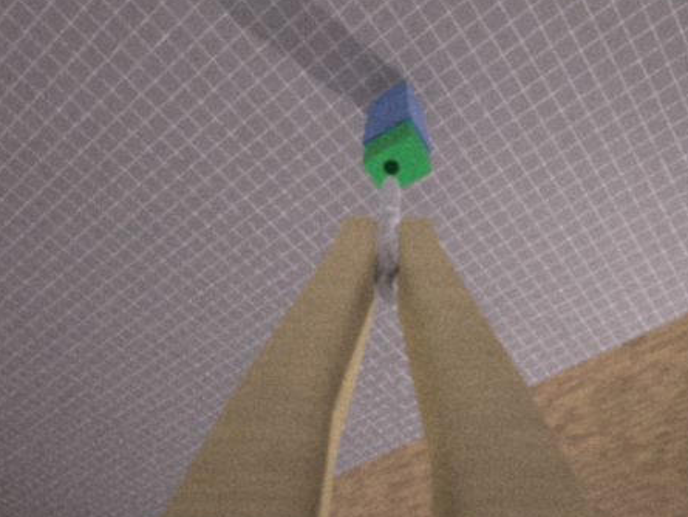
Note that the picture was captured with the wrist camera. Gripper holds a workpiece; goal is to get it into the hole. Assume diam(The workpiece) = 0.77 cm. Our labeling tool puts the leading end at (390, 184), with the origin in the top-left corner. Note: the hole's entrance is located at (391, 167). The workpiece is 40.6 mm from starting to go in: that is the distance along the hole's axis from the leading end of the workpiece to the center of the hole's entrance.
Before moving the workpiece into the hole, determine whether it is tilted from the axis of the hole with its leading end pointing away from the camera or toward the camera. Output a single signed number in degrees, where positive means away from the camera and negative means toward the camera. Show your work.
Leading end at (390, 184)
50 mm back along its center line: (388, 224)
If it were straight, that would be at (389, 243)
The difference has a component of 17.8 px toward the camera
At about 2.5 px/mm, that's 17.8 / 2.5 = 7.1 mm
Its tail end leans asin(7.1 / 50) = 8° that way, so its leading end points away from the camera
=> +8

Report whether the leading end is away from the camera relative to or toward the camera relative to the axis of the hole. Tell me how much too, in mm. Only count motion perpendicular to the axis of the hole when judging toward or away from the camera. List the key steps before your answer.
Leading end at (390, 184), hole at (391, 167)
Gap along the axis ≈ 40.6 mm
Pushed straight in, it lands at (391, 153)
Its miss has a component of 14.2 px toward the camera
Scale that way ≈ 1.76 px/mm
Offset = 14.2 / 1.76 = 8.1 mm
=> toward, 8.1 mm
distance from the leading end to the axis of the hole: 8.1 mm
